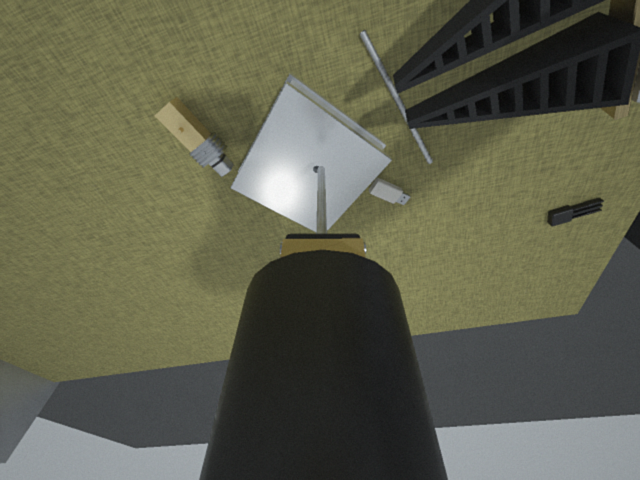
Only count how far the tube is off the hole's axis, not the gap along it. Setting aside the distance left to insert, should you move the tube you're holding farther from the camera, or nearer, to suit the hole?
Farther
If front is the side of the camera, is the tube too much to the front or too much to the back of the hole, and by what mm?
Too much to the front, 15.6 mm.
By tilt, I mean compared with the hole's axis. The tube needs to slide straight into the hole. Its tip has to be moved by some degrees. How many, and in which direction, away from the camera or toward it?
7 degrees, toward the camera.
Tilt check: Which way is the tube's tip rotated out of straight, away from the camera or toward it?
The tip is rotated 7° away from the camera.
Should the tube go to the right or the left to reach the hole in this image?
The left
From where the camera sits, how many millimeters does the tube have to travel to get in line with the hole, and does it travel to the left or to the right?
3.7 mm, to the left
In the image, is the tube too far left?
No
